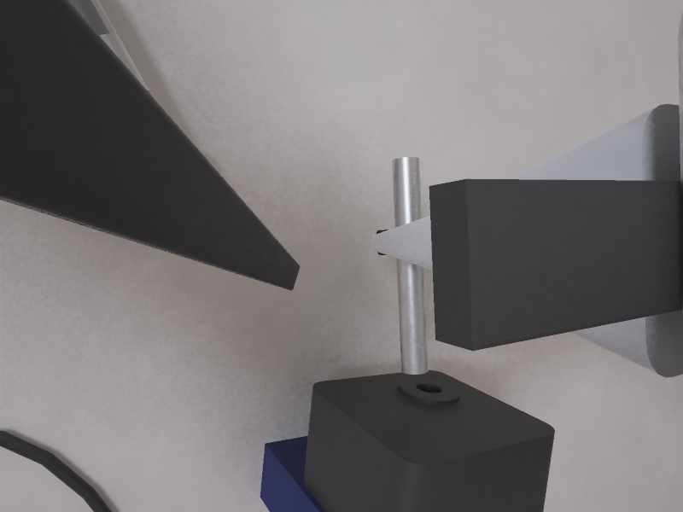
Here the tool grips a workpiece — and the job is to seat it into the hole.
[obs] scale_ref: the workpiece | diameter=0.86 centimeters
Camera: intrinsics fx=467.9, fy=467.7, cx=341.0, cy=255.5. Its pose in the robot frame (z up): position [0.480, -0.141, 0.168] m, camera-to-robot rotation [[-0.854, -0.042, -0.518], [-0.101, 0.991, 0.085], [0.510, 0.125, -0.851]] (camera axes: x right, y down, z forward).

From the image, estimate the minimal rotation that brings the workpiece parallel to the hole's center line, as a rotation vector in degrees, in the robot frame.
[-6, 0, -6]

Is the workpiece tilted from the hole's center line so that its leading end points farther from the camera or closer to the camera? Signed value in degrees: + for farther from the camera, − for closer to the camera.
0

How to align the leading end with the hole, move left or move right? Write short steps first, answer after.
Leading end at (414, 370), hole at (429, 387)
Gap along the axis ≈ 11.1 mm
Pushed straight in, it lands at (410, 403)
Its miss has a component of 16.1 px left
Scale that way ≈ 2.99 px/mm
Offset = 16.1 / 2.99 = 5.4 mm
Answer: right

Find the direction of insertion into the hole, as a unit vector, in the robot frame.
[0.00, 1.00, 0.00]

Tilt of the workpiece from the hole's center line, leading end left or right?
right

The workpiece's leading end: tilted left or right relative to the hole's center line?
right

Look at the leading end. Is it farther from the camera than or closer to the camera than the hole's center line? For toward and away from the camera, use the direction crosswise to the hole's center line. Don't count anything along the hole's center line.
closer

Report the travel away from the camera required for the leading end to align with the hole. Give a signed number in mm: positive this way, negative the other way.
+18.4
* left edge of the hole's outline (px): (416, 385)
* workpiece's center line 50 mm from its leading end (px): (408, 214)
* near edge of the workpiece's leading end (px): (414, 374)
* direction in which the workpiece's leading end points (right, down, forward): [0.05, 1.00, 0.05]
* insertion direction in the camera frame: [-0.10, 0.99, 0.09]
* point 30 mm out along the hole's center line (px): (438, 305)
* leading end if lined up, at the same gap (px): (432, 357)
